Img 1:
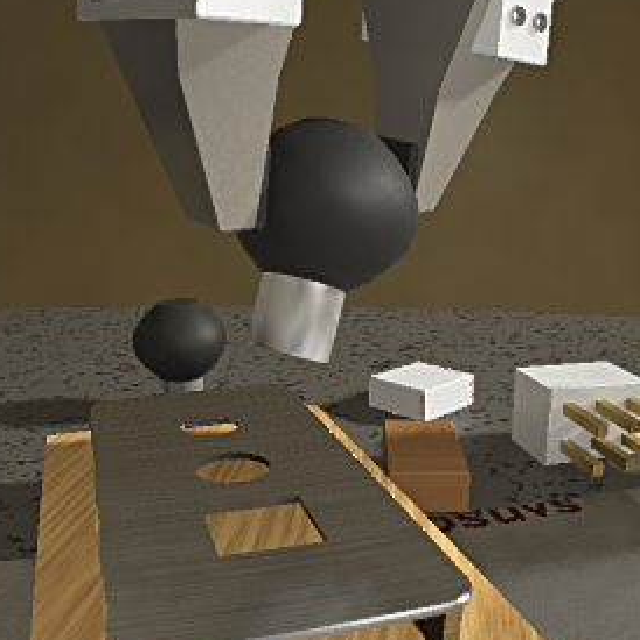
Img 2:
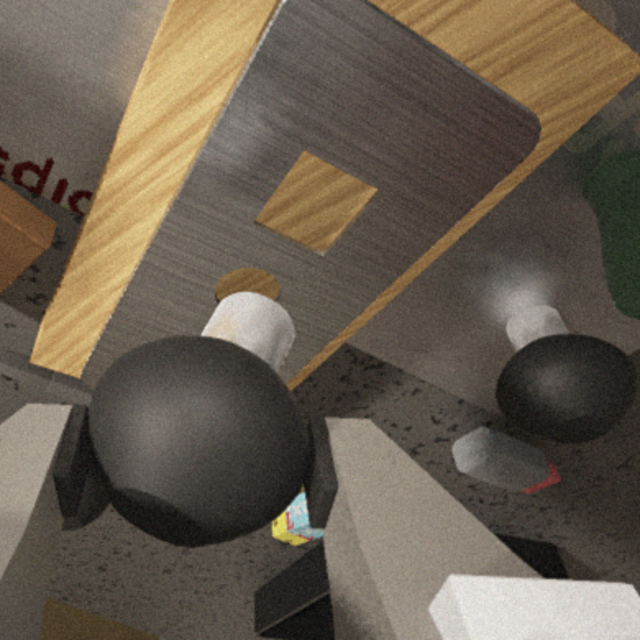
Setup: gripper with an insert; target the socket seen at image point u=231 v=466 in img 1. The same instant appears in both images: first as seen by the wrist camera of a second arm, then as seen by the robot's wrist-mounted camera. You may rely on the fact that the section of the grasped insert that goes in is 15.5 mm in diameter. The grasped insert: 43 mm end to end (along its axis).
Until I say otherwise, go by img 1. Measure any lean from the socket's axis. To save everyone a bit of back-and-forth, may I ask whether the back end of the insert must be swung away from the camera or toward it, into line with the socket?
Toward

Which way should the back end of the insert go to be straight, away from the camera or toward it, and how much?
Toward the camera, 13.6 degrees.

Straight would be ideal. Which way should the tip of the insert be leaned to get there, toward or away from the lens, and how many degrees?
Away from the lens, 13.6°

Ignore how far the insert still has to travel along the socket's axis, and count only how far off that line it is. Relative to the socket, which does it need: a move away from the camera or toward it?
away

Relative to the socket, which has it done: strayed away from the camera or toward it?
toward

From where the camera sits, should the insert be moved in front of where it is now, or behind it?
behind

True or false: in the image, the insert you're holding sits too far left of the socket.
False

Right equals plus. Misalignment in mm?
11.5 mm

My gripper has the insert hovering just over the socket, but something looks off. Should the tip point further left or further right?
Further right.

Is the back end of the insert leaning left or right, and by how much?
Right, 16.6°
